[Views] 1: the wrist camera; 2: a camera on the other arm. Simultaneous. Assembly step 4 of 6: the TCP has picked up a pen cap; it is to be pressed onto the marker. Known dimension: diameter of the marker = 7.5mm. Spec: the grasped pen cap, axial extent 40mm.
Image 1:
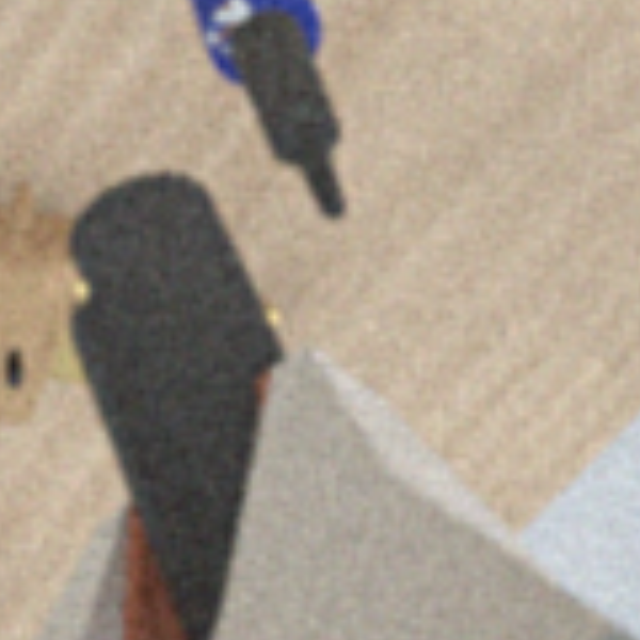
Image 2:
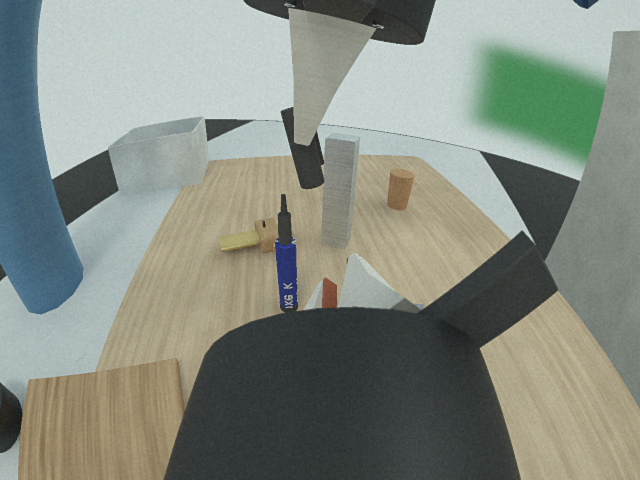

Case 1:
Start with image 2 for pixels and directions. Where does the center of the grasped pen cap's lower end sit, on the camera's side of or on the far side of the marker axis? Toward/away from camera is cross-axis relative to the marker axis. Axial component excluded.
far side

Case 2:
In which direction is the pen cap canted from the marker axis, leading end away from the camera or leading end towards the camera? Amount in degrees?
towards, 3 deg

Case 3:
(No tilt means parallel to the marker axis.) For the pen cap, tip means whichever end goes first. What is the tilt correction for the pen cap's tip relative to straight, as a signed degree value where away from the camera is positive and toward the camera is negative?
+3°

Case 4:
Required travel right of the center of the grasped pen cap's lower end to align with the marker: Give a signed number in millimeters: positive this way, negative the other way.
-14.7

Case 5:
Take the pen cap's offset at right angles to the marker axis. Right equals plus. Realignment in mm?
-14.7 mm

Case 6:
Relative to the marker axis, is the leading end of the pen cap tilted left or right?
right
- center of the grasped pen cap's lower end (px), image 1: (140, 224)
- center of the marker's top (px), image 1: (334, 210)
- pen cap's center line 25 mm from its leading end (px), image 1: (245, 466)
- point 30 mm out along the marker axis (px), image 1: (435, 459)
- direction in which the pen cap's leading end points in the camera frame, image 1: [-0.30, -0.72, 0.62]
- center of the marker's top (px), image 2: (283, 194)
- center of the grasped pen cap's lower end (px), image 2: (312, 184)
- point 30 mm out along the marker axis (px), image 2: (281, 135)
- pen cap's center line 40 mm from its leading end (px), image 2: (293, 108)
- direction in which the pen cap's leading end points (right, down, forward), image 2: [0.21, 0.82, 0.54]
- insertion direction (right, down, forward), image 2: [-0.03, 0.82, 0.58]
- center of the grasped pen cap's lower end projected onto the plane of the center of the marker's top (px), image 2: (312, 187)
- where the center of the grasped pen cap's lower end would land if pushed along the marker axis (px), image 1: (137, 212)
